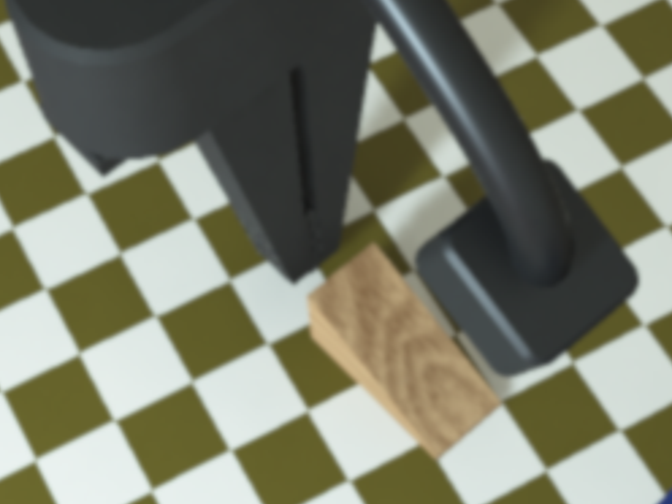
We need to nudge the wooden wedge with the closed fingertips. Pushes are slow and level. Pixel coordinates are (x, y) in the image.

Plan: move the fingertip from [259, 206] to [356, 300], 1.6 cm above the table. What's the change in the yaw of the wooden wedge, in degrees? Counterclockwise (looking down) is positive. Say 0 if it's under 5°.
0
